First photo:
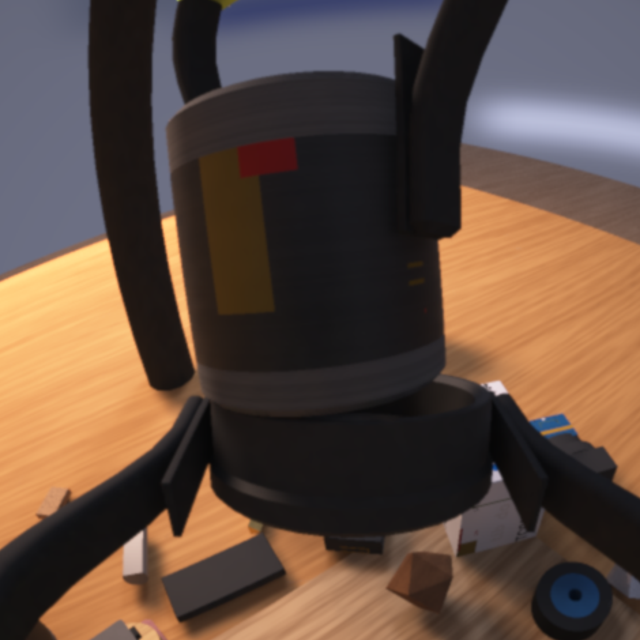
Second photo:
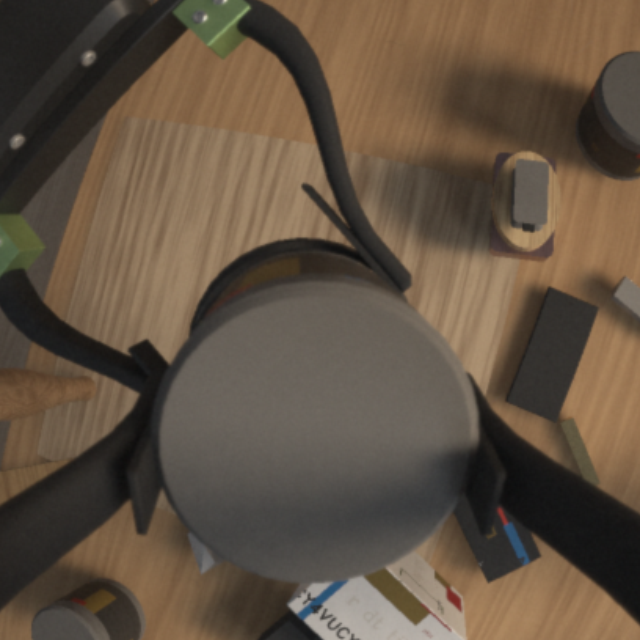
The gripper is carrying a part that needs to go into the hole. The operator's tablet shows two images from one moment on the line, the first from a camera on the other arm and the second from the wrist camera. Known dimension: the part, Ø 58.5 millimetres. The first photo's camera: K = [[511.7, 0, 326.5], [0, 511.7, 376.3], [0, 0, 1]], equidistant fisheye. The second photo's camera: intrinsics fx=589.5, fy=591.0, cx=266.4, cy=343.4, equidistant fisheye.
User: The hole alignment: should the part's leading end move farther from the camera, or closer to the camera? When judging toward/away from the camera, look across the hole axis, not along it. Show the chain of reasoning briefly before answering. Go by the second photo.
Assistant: The second photo: leading end at (308, 357), hole at (304, 380)
The first photo: leading end at (323, 376), hole at (350, 387)
Let g be the gap along the axis, d the offset away from the second photo's camera, and s the offset to the right in the second photo
s ≈ 1.3 mm
In the second photo it looks -6.4 mm out along the axis: 0.44 g + 0.9 d - 0.01 s = -6.4
In the first photo it looks 2.8 mm out along the axis: 0.98 g + 0.15 d + 0.11 s = 2.8
Solving: g = 4.1 mm, d = -9.1 mm
=> Farther
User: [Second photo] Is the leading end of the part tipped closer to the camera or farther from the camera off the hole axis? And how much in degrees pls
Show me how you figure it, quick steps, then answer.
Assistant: If it were straight, the part would be seen about 24° from end-on
It's seen about 15° from end-on
Its tail end leans 24 - 15 = 9° closer to the camera, so its leading end points farther from the camera
=> Farther, 9 degrees
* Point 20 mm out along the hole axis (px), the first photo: (350, 308)
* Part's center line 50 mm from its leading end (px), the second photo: (314, 424)
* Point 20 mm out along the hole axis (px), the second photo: (306, 414)
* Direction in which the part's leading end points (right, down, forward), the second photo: [0.04, -0.24, 0.97]
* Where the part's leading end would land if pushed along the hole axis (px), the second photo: (307, 351)
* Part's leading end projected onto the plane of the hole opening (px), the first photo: (323, 392)
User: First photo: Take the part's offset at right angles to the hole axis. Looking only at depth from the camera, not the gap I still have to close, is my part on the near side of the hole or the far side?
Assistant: It's on the near side.
